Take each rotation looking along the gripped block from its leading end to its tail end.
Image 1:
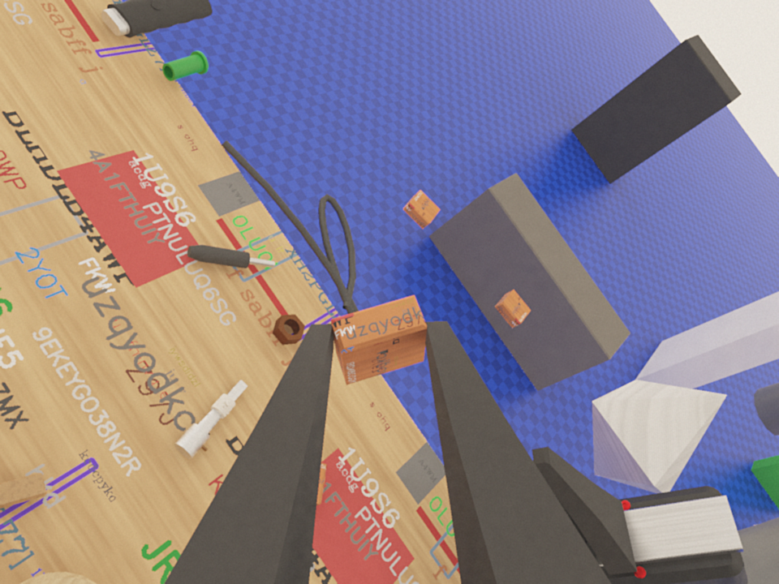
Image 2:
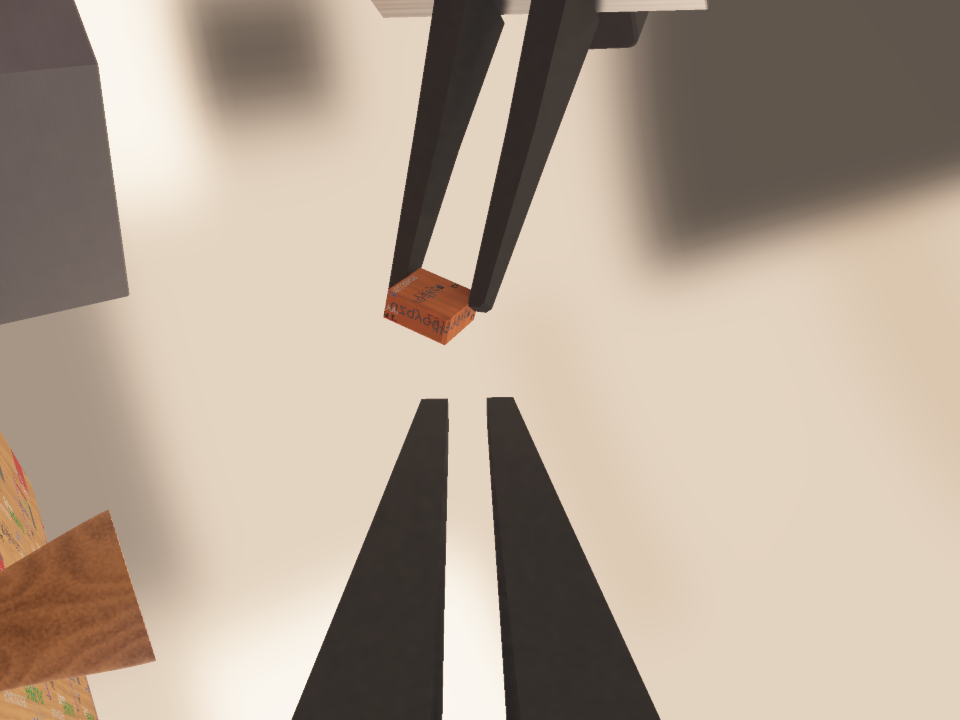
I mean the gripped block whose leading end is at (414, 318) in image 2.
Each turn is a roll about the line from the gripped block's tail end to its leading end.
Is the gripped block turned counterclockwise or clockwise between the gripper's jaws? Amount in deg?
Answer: clockwise, 17°
